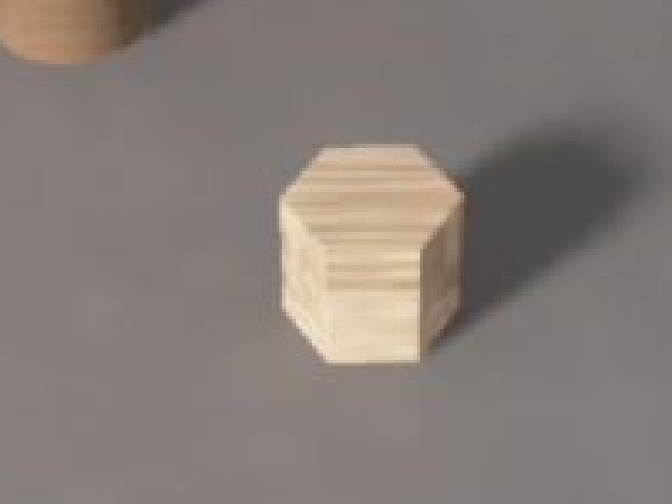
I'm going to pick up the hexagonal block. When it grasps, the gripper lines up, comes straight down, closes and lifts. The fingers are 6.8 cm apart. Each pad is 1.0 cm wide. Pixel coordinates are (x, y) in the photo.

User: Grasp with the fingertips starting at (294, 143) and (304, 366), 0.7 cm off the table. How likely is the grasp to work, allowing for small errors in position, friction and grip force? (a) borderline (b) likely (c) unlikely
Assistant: a
